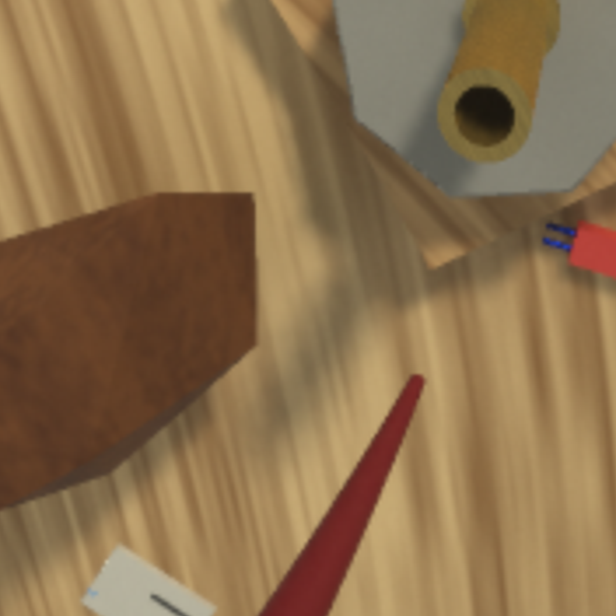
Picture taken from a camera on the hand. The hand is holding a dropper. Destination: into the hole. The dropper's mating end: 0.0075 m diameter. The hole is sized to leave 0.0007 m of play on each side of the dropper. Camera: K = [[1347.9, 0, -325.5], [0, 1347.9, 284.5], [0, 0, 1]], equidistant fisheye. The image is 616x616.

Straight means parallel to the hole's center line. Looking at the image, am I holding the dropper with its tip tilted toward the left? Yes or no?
No
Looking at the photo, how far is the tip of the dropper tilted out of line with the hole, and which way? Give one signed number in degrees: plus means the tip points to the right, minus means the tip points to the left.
4.8°
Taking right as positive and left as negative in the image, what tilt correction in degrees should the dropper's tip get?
-4.8°
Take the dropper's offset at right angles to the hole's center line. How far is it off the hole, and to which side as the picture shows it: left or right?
1.7 mm to the right
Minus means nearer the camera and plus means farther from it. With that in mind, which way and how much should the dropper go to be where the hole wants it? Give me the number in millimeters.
+3.2 mm
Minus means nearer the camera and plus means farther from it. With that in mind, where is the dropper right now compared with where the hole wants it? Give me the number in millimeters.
-3.2 mm
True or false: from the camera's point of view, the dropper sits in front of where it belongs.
True
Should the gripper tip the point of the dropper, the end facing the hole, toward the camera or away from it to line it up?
Away from it
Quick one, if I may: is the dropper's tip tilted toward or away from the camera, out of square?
Toward
